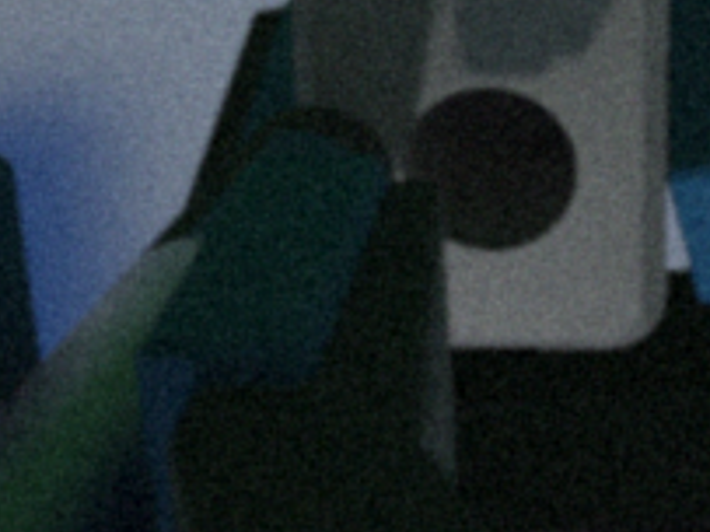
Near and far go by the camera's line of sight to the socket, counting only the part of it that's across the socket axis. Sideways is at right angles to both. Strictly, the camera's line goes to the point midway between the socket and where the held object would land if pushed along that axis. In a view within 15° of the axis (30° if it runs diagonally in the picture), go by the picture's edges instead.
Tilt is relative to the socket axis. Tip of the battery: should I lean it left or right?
Left.
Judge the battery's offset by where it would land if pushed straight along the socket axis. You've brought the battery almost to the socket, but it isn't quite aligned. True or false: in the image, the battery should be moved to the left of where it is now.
False
